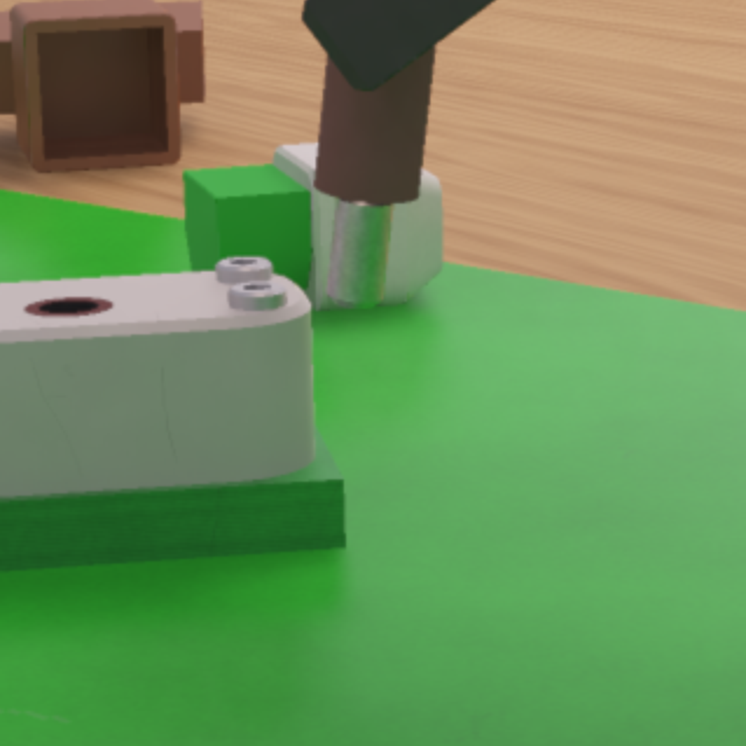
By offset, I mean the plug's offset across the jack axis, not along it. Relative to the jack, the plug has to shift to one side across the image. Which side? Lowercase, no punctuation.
left
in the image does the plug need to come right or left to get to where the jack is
left
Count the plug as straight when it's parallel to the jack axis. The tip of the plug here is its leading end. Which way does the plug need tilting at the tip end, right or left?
Right
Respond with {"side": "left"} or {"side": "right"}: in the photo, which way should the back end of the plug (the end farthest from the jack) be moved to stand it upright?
{"side": "left"}
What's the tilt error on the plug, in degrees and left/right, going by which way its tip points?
7° left
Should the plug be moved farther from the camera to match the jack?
Yes
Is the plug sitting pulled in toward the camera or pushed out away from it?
Pulled in toward the camera, 4.9 mm.
